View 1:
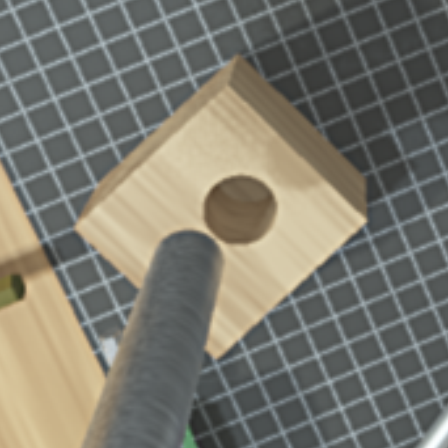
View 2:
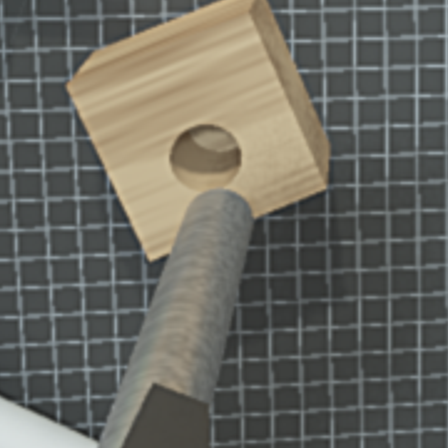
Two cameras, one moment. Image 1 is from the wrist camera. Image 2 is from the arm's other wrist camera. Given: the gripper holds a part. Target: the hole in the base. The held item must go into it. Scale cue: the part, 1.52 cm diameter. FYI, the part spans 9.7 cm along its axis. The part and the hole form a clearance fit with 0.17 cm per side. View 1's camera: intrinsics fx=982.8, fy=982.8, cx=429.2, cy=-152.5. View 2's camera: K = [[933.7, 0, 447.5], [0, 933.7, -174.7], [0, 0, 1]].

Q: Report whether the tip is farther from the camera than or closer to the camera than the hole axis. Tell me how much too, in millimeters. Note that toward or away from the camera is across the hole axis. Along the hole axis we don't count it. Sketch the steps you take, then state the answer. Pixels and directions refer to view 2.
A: View 2: tip at x=219, y=217, hole at x=205, y=158
View 1: tip at x=189, y=259, hole at x=240, y=210
Let g be the gap along the axis, d the offset away from view 2's camera, and s the offset to the right in view 2
s ≈ 7.7 mm
In view 2 it looks 10.7 mm out along the axis: 0.46 g + 0.89 d - 0.03 s = 10.7
In view 1 it looks 11.4 mm out along the axis: 0.46 g - 0.24 d - 0.86 s = 11.4
Solving: g = 35.9 mm, d = -6.3 mm
So: Closer, 6.3 mm
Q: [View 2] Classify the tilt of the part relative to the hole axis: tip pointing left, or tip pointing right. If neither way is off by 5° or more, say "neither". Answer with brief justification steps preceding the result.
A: Tip at x=219, y=217
50 mm back along its center line: x=172, y=373
If it were straight, that would be at x=172, y=373
The difference has a component of 0.0 px right
At about 5.92 px/mm, that's 0.0 / 5.92 = 0.0 mm
Its back end leans asin(0.0 / 50) = 0° that way
So: neither
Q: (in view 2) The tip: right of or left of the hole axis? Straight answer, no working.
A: Right
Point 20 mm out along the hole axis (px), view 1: x=230, y=252
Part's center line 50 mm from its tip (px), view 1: x=139, y=424
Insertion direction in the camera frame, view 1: [-0.08, -0.12, 0.99]
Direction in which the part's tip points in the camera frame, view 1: [-0.08, -0.12, 0.99]
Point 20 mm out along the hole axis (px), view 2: x=191, y=197
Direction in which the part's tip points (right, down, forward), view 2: [-0.08, -0.12, 0.99]
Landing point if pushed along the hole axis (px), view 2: x=241, y=144
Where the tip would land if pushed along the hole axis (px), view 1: x=212, y=182
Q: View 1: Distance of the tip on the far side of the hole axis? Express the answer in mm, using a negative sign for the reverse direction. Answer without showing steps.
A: -5.4
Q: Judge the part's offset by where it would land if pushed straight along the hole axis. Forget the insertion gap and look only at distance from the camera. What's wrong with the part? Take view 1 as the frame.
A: Too close to the camera.
